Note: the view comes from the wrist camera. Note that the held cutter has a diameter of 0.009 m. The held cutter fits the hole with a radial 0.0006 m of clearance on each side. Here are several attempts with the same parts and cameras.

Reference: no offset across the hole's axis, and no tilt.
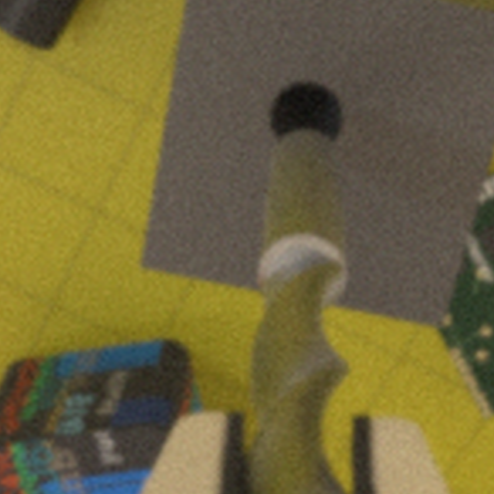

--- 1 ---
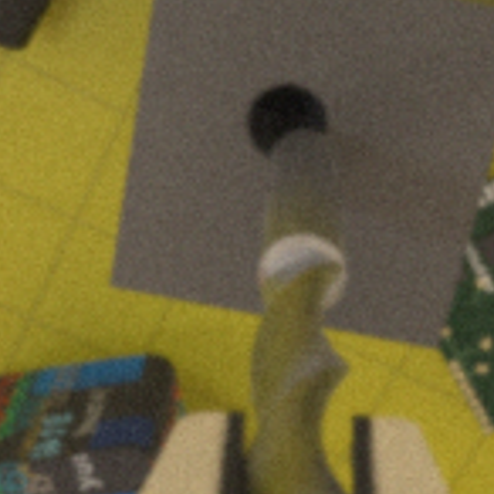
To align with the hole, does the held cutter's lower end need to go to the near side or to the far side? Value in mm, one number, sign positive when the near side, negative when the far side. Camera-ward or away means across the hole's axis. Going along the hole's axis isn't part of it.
4
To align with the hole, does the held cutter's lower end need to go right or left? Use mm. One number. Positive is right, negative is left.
-2
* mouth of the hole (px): (287, 125)
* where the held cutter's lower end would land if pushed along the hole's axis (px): (305, 153)
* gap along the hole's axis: 3 mm

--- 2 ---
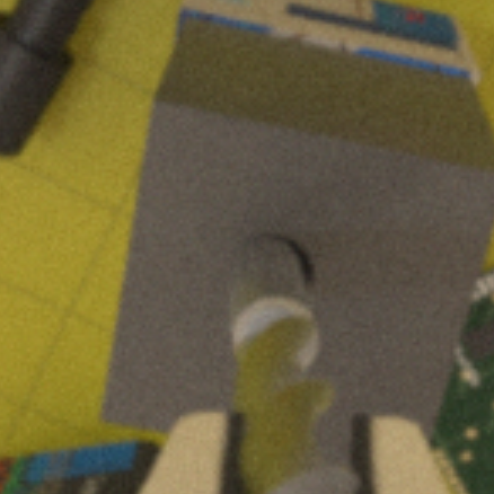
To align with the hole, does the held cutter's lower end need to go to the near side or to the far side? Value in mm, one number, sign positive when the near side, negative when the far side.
-1
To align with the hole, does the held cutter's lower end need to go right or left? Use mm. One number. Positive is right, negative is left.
1
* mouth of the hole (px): (272, 274)
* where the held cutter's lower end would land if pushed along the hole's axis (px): (265, 265)
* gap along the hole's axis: 1 mm

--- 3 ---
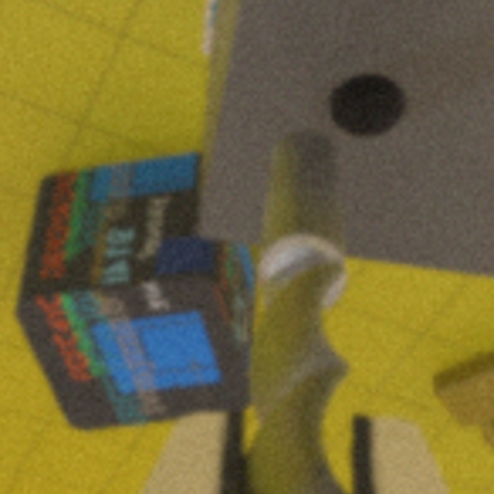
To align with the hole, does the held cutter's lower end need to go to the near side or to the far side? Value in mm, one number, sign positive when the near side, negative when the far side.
-1
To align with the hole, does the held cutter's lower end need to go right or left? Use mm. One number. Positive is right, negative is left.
8
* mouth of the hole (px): (367, 108)
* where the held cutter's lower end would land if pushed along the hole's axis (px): (304, 105)
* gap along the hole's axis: 12 mm

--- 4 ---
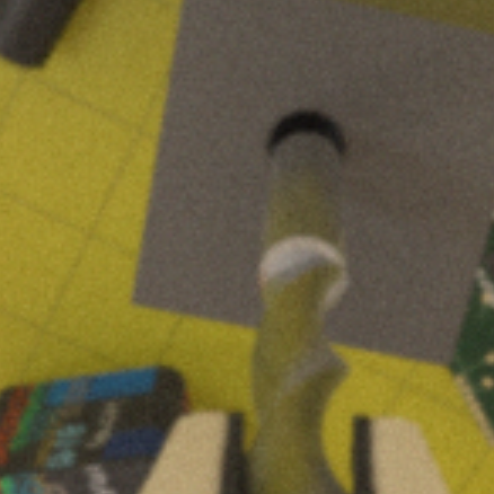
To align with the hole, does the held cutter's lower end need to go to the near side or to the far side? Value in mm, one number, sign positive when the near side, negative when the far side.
0
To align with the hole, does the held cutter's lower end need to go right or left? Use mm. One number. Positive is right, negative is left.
0
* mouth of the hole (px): (306, 149)
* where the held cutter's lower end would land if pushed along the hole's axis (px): (306, 148)
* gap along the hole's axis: 7 mm

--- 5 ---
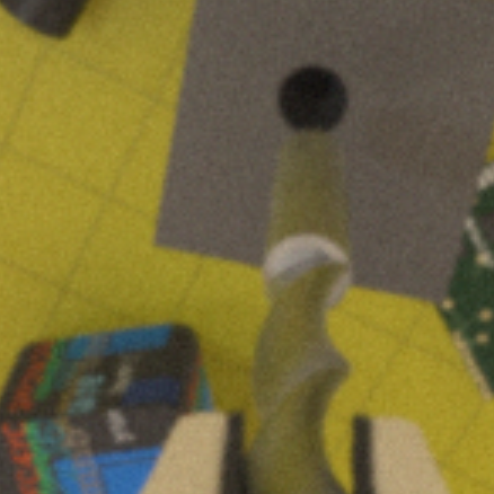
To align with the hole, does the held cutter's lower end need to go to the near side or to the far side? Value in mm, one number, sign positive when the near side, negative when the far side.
0
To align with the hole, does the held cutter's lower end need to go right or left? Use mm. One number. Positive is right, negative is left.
0
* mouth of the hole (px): (313, 102)
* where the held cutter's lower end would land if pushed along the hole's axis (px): (312, 102)
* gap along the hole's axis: 27 mm
